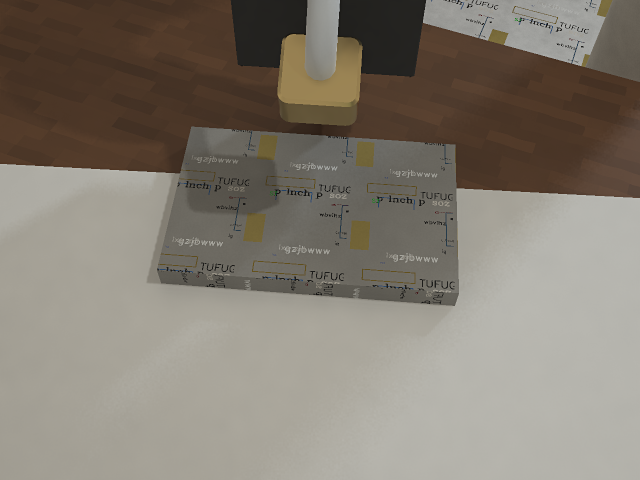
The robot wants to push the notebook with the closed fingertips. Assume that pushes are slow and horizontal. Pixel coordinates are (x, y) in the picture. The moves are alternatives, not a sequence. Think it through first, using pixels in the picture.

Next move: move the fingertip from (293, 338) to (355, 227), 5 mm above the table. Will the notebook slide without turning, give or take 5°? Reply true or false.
Center of mass: (315, 210)
Looking along the push, its line passes 24 mm right of the center of mass.
Pushing on the right turns it counterclockwise.
Answer: false

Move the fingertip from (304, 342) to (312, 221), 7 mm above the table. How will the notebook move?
Center of mass: (315, 210)
Looking along the push, its line passes 1 mm left of the center of mass.
That leaves almost no lever to turn it.
Answer: It slides along with almost no turn.
